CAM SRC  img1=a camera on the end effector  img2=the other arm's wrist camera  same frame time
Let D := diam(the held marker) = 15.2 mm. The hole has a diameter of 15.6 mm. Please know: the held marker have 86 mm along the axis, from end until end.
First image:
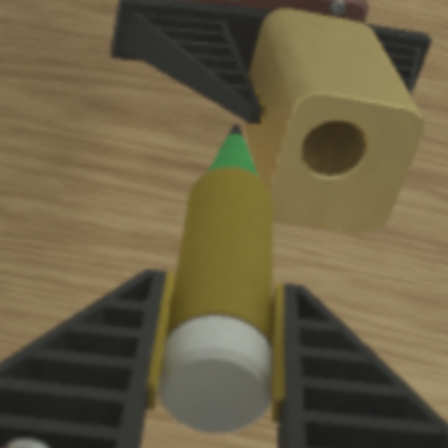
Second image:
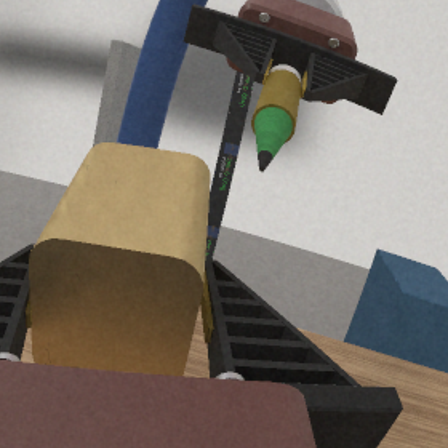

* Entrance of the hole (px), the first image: [334, 150]
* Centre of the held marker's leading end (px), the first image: [236, 127]
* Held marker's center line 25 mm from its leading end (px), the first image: [232, 180]
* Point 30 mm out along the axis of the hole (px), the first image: [363, 226]
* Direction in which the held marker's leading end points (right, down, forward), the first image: [0.08, -0.62, 0.78]
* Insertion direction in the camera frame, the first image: [-0.07, -0.70, 0.71]
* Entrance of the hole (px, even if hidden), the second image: [158, 198]
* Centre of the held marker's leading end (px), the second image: [261, 169]
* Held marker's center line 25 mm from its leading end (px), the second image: [270, 135]
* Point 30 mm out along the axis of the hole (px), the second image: [168, 156]
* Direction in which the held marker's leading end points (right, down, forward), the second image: [-0.37, 0.62, -0.69]
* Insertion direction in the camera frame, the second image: [-0.20, 0.59, -0.78]
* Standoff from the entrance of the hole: 11 mm
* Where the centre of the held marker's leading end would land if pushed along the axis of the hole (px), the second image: [264, 187]
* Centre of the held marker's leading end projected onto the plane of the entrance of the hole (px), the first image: [230, 101]
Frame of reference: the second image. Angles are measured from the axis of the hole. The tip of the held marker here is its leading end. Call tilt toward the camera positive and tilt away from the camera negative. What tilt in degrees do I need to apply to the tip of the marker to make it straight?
+4°
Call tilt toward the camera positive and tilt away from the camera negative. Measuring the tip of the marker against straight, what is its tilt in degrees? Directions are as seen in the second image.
-4°
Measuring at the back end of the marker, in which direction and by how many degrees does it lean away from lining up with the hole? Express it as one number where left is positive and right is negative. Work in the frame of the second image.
-10°
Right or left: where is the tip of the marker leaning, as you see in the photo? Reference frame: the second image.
left
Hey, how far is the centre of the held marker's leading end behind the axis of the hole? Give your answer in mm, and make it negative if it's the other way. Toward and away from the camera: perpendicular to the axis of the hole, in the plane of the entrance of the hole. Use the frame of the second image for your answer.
-5
